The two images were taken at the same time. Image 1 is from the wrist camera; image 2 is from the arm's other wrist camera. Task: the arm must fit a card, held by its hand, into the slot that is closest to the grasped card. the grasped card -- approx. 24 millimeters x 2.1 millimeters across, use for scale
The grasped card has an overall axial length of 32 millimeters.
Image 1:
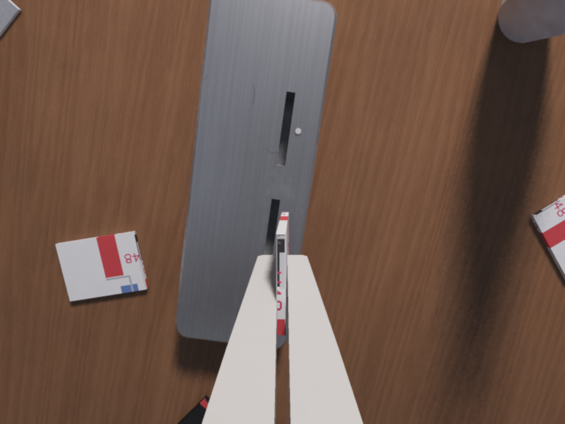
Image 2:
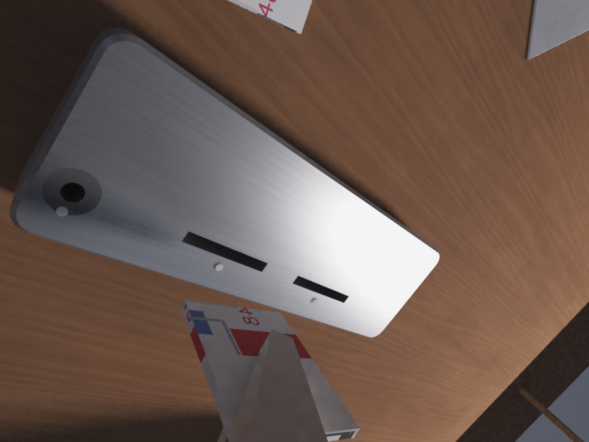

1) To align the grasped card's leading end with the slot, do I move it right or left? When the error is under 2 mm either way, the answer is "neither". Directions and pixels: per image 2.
Right
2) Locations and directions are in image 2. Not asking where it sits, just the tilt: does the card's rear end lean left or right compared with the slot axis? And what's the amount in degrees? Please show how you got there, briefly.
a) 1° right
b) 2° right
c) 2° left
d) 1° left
Leading end at [234, 310]
10 mm back along its center line: [251, 341]
If it were straight, that would be at [250, 343]
The difference has a component of 1.7 px right
At about 5.24 px/mm, that's 1.7 / 5.24 = 0.3 mm
Its rear end leans asin(0.3 / 10) = 2° that way, so its leading end points left
=> b
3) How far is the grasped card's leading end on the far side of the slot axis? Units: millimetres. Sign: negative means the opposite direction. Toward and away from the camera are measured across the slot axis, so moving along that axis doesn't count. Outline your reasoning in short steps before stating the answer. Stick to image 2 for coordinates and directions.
Leading end at [234, 310], slot at [228, 253]
Gap along the axis ≈ 16.4 mm
Pushed straight in, it lands at [213, 267]
Its miss has a component of 5.9 px farther from the camera
Scale that way ≈ 3.12 px/mm
Offset = 5.9 / 3.12 = 1.9 mm
=> 1.9
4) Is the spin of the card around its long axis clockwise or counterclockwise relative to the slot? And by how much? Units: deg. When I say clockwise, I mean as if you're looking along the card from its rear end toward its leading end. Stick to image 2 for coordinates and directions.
8° counterclockwise
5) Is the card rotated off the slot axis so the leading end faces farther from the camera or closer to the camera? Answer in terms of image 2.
Farther
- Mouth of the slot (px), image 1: [271, 233]
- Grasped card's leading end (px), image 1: [285, 250]
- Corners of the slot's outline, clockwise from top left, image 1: [271, 198], [280, 199], [270, 267], [262, 266]
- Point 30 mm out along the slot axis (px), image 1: [268, 255]
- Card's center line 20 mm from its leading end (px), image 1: [282, 269]
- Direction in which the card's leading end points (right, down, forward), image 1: [0.04, -0.15, 0.99]
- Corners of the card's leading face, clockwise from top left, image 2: [184, 299], [280, 312], [276, 319], [180, 307]
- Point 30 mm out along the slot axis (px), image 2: [276, 338]
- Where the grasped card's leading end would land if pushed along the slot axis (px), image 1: [284, 238]
